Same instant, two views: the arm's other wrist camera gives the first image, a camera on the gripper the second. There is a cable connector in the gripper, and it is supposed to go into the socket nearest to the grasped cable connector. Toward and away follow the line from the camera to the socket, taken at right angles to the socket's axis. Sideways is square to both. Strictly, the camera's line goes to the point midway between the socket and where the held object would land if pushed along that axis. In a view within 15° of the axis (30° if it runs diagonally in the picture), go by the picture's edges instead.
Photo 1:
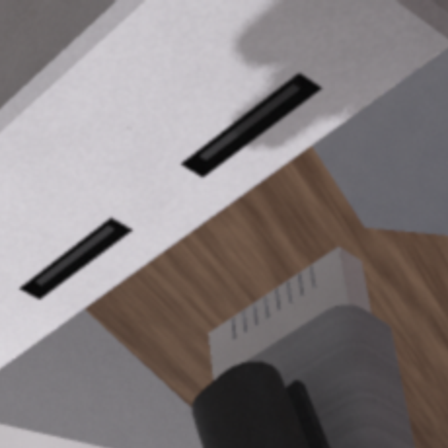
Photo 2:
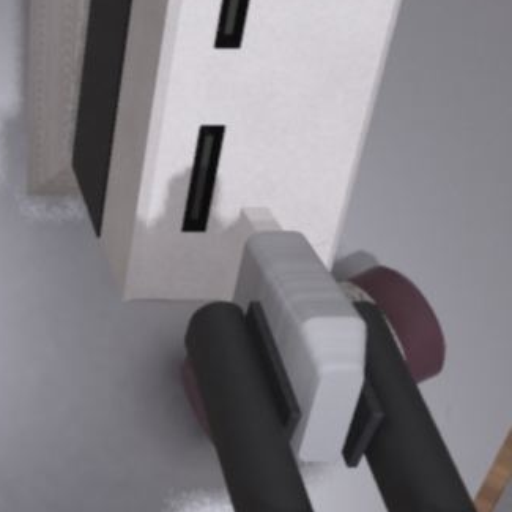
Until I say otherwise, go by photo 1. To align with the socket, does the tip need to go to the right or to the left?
Left
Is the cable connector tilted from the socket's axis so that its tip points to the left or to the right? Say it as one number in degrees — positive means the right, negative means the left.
-0.2
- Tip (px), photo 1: (282, 297)
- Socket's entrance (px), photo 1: (248, 127)
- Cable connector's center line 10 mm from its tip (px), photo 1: (290, 359)
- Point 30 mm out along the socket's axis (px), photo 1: (271, 298)
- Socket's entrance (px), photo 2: (202, 180)
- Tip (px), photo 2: (241, 263)
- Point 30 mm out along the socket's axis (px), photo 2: (247, 258)
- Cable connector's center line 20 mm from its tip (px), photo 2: (281, 332)
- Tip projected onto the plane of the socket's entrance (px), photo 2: (197, 185)
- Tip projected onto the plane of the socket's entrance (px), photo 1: (258, 126)
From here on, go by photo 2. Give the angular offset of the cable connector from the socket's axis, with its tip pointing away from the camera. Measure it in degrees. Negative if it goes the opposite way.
-2.1
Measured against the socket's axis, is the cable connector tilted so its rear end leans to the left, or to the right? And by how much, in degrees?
0.4 degrees right
